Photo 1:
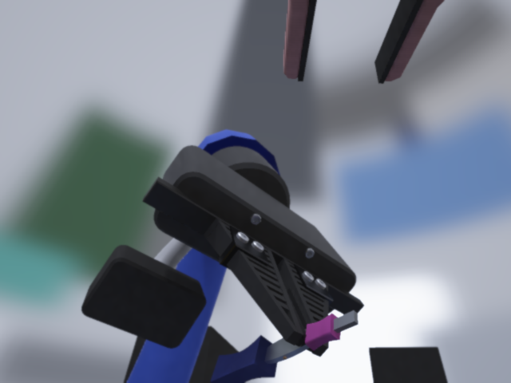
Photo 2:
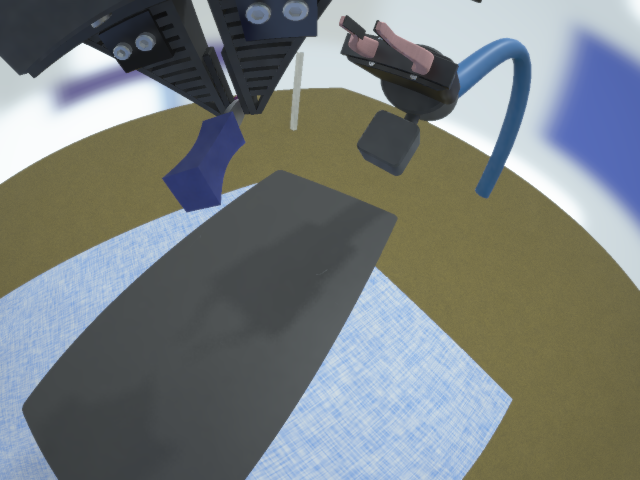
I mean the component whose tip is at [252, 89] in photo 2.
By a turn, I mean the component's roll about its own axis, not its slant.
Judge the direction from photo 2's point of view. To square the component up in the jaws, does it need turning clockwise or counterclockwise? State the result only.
clockwise
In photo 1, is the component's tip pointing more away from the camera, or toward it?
toward
